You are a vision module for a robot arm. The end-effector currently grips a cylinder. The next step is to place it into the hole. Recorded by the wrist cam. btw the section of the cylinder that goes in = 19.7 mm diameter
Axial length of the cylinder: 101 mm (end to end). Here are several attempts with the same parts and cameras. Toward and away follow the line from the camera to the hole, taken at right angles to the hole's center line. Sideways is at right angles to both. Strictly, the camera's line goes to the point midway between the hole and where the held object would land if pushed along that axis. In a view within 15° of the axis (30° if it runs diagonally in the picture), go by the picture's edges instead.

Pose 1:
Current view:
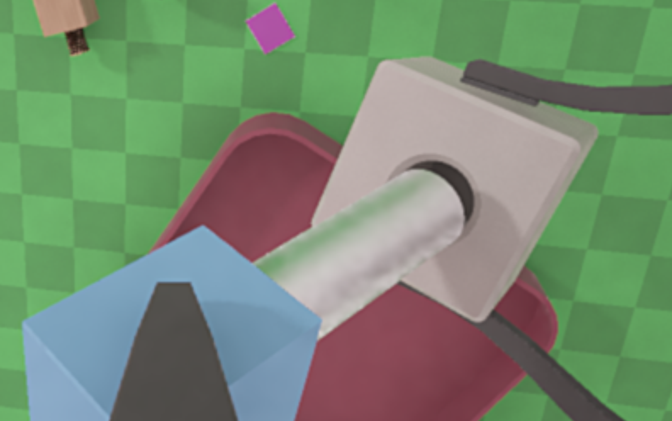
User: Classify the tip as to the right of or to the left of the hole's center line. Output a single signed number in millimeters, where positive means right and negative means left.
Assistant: 2
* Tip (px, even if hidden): (427, 207)

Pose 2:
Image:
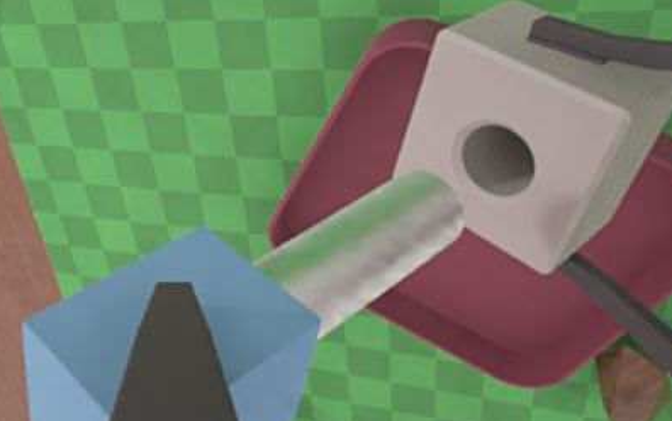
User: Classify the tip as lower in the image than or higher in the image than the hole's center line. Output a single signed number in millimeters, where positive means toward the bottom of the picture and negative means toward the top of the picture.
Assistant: 0
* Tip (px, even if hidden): (427, 207)

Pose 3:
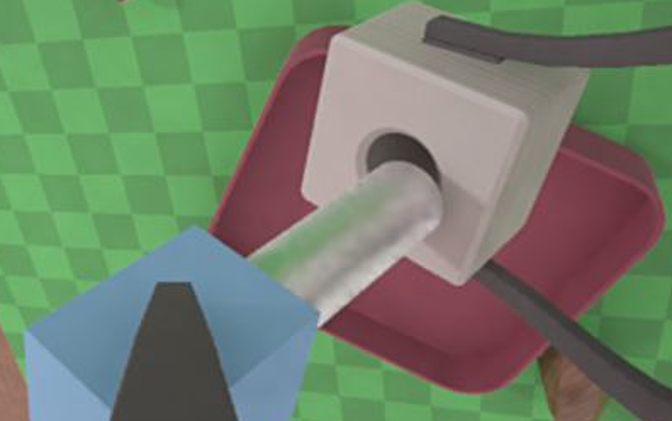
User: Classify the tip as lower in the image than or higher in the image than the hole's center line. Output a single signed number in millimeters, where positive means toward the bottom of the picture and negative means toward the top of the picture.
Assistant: 6
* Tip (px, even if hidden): (406, 197)

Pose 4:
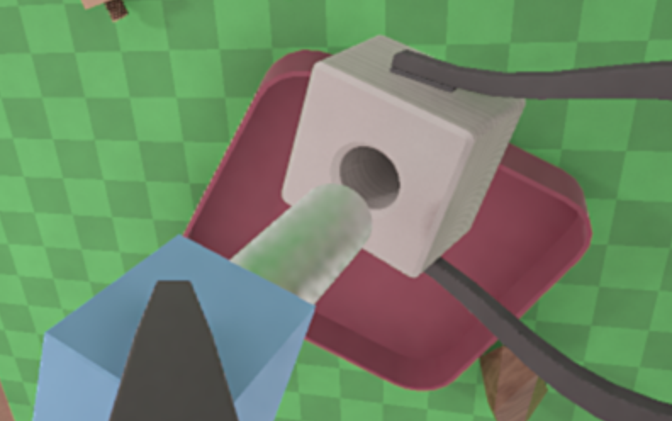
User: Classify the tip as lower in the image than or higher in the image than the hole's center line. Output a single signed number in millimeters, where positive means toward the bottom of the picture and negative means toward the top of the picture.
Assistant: 4
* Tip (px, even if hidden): (336, 217)

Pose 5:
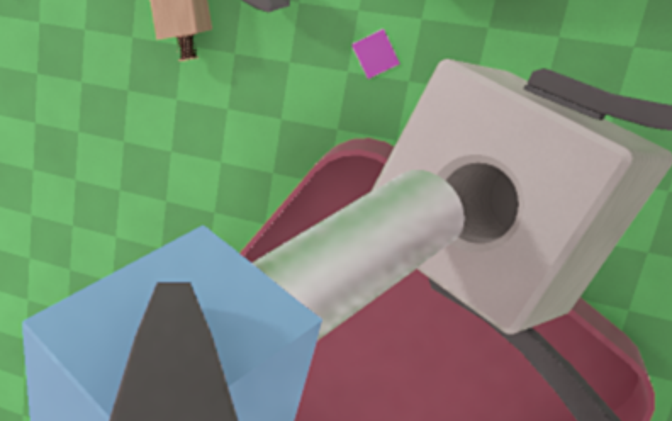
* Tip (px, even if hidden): (427, 207)

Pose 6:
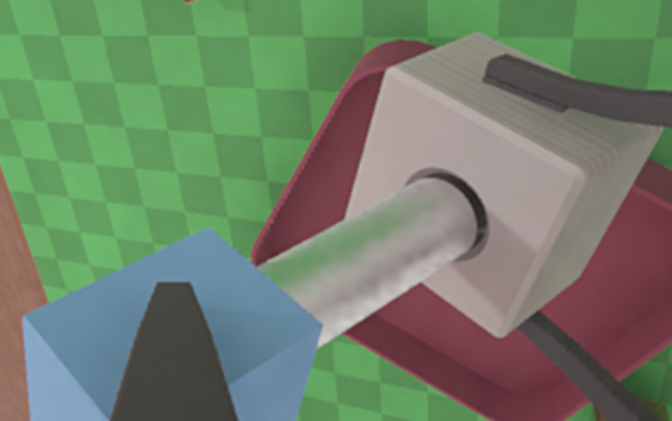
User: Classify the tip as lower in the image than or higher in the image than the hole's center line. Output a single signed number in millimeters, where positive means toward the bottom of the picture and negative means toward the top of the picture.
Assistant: 0
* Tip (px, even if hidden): (440, 216)

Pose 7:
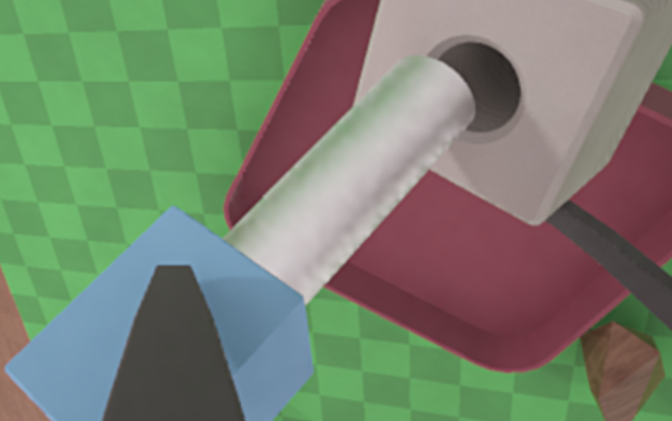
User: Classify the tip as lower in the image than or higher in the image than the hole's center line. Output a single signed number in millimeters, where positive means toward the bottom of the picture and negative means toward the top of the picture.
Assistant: -4
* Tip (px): (434, 90)
